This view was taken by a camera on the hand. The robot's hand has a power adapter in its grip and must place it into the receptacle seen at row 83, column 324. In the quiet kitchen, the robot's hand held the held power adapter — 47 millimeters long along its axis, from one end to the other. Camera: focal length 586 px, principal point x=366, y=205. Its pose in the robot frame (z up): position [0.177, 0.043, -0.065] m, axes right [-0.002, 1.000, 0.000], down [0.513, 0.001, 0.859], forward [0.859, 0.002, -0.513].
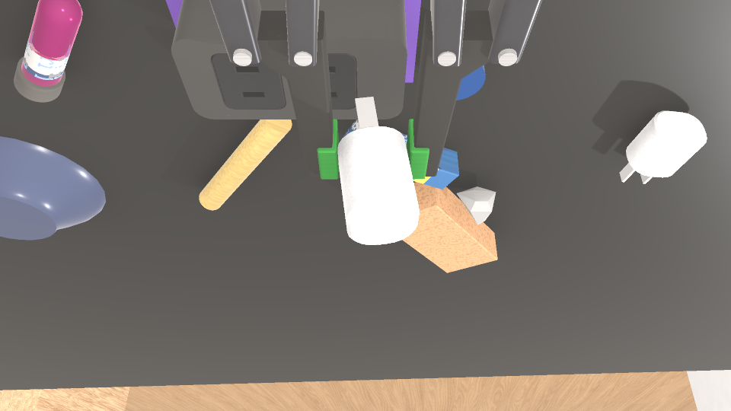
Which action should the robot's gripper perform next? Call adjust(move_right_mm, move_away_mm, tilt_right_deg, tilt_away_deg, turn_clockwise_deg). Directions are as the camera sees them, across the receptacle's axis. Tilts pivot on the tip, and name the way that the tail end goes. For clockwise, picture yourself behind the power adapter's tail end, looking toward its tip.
adjust(-14.2, -3.6, -7, 2, 0)
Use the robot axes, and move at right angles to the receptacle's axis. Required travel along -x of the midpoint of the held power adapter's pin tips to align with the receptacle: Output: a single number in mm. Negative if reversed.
4.3
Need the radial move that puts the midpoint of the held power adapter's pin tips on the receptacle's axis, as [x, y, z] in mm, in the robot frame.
[-4.3, -14.0, 0.0]
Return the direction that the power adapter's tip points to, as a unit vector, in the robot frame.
[0.02, -0.13, -0.99]
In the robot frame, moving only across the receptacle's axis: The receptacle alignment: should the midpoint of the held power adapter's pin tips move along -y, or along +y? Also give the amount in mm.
14.0 mm -y
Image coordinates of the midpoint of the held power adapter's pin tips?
x=364, y=110
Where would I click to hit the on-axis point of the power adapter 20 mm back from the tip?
x=371, y=156
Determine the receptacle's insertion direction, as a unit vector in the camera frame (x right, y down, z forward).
[0.00, -0.86, 0.51]
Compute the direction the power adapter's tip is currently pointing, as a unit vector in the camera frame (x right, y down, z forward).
[-0.13, -0.84, 0.53]
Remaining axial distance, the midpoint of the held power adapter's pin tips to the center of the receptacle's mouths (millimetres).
8.9 mm
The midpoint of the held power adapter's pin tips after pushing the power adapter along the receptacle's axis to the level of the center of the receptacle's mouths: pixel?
x=364, y=91
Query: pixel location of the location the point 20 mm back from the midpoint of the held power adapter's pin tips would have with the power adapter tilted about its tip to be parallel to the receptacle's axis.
x=364, y=157
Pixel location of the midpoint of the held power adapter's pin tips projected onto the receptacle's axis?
x=323, y=102
